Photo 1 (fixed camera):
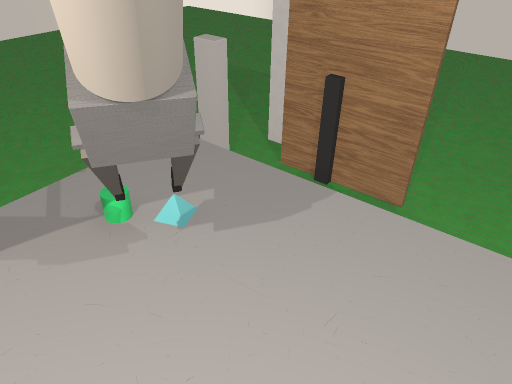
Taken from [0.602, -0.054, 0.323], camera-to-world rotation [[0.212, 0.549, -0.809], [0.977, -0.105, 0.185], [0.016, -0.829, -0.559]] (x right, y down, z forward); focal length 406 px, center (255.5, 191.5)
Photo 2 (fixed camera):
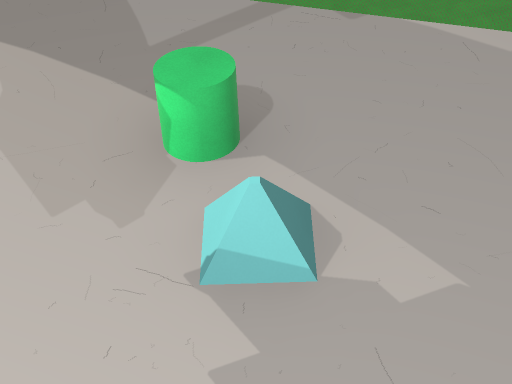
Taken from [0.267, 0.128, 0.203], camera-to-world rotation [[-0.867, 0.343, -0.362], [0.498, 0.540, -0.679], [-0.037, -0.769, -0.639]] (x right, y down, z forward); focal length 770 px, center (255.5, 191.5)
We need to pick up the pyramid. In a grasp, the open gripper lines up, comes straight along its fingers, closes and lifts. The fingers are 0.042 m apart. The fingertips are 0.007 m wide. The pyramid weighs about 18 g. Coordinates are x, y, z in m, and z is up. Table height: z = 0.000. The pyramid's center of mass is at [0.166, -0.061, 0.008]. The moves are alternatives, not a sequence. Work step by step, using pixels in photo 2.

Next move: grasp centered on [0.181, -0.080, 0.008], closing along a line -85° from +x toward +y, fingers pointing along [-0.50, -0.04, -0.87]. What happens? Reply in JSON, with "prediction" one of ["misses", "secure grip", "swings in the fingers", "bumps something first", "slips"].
Open fingertips: [171, 185] and [228, 243]
Their height above the table: 0.008 m
Way in: a finger hits the pyramid at [228, 227].
Answer: {"prediction": "bumps something first"}

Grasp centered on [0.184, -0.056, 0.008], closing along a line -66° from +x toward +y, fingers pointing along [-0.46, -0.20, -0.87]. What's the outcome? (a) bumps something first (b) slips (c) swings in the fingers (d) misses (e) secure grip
Open fingertips: [176, 230] and [267, 275]
Their height above the table: 0.008 m
Way in: clear.
The fingers overlap it by 0.004 m from their tips.
They meet a corner or a slope.
That's too steep for friction to hold.
Answer: b
